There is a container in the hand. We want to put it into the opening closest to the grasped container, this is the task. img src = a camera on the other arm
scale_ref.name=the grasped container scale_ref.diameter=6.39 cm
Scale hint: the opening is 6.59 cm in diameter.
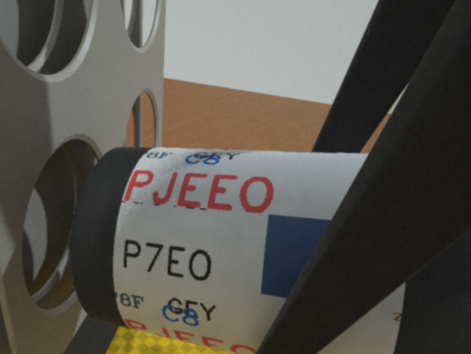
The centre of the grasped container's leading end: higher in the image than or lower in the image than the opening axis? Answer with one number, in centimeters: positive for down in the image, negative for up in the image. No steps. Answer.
0.03
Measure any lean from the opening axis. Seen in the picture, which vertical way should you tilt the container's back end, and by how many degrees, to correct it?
Down, 2.4°
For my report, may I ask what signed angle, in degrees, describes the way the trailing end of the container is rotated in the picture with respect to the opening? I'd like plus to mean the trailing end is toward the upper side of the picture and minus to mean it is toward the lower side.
+2.4°
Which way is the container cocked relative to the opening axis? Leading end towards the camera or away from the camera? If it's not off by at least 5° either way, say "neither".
away
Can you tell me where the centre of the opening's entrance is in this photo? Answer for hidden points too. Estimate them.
(74, 224)
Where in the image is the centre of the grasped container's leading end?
(114, 232)
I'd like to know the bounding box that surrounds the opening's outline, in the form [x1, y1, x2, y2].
[25, 139, 106, 310]
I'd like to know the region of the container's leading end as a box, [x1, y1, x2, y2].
[69, 152, 144, 314]
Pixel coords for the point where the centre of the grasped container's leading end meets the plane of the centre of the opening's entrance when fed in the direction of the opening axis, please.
(73, 225)
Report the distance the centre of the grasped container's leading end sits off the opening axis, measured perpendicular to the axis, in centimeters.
0.05
